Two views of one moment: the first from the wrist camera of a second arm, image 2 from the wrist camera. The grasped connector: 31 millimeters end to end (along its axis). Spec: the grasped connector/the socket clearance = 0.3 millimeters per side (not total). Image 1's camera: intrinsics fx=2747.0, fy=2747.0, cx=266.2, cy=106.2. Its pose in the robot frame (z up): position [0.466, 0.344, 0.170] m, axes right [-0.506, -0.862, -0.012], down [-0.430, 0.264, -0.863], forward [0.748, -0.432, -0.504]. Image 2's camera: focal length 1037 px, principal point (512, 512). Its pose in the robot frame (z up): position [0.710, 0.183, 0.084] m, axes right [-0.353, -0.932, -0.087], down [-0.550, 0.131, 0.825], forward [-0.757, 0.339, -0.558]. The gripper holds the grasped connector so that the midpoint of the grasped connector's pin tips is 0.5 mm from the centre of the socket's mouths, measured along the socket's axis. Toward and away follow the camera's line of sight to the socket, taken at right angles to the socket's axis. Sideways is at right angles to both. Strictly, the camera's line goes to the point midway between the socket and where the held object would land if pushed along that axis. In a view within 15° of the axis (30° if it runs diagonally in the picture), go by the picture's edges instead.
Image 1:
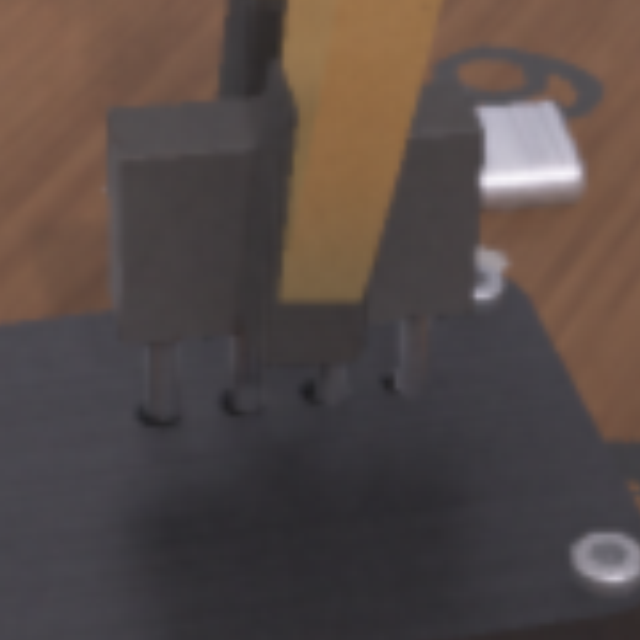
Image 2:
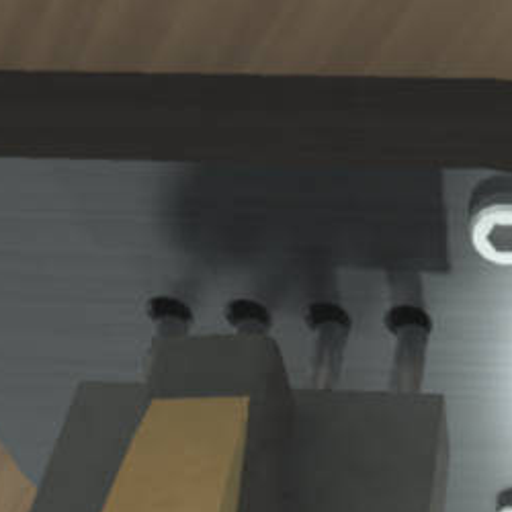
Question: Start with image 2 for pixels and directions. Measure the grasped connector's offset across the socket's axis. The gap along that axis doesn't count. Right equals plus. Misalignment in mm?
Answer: 0.7 mm

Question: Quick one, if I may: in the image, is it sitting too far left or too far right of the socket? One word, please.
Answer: right

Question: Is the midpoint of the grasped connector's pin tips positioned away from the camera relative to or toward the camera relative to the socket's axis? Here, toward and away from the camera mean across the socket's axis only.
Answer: Away

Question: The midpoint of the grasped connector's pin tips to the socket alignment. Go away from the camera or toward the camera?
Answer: Toward
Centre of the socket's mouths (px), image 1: (282, 396)
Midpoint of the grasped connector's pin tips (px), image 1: (288, 398)
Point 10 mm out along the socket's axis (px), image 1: (282, 310)
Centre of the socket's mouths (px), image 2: (287, 318)
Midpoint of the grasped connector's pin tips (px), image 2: (292, 331)
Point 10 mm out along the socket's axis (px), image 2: (265, 395)
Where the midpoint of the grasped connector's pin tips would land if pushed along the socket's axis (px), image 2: (293, 327)
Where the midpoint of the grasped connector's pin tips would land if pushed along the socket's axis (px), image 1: (288, 403)

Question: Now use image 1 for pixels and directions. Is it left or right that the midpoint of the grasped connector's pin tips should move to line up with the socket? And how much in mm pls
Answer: Left, 0.5 mm

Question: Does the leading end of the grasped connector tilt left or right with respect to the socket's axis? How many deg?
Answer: Left, 1.6°

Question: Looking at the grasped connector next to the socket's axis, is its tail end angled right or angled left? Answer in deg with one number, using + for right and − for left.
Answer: 1.6
